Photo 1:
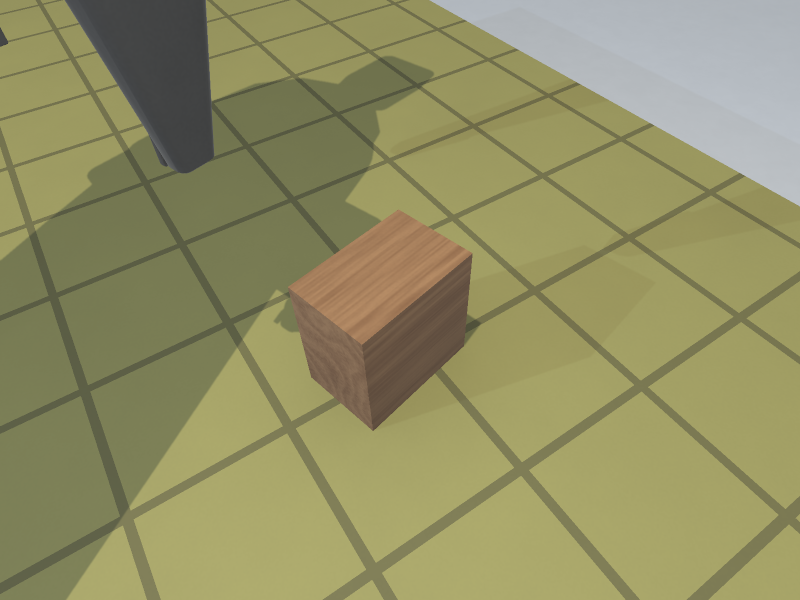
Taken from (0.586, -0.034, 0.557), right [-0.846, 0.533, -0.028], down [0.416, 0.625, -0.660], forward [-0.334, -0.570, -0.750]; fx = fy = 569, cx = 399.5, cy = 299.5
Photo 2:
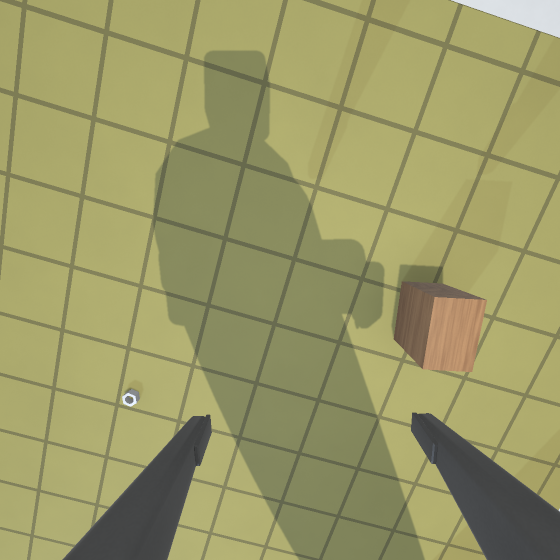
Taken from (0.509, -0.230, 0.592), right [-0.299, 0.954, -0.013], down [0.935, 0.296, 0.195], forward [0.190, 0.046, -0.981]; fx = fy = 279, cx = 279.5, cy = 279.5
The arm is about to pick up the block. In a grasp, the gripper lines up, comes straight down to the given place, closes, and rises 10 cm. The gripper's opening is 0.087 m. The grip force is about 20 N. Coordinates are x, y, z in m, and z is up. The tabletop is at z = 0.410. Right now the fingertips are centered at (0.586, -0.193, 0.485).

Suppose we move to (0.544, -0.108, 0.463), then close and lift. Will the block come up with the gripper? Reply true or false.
false
